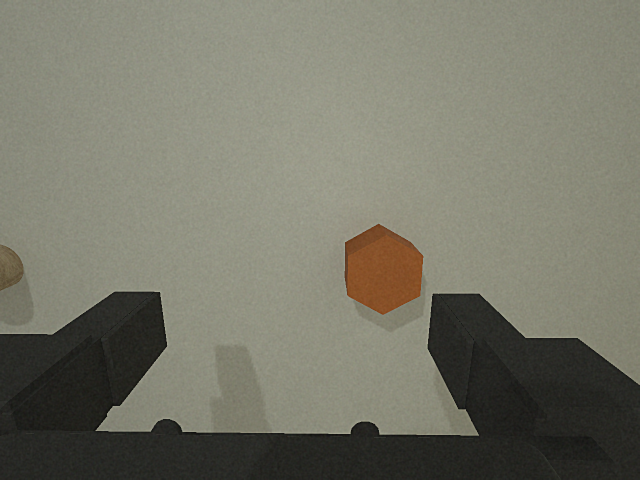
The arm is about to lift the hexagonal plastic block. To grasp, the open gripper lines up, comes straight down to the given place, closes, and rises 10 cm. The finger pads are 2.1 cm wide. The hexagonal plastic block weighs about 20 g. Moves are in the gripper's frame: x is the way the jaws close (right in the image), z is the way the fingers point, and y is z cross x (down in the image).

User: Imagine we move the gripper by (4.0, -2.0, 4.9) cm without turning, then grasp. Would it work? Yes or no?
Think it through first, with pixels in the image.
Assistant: Open fingertips: (288, 232) and (486, 233)
Their height above the table: 0.9 cm
Way in: clear.
The fingers overlap it by 1.3 cm from their tips.
Width at the pads: 3.2 cm
Once gripped, the pads press on it head-on.
Weight: about 20 g
Center of mass: (380, 267), 1.2 cm horizontally from the middle of where it's gripped
The pads can hold that.
Answer: Yes
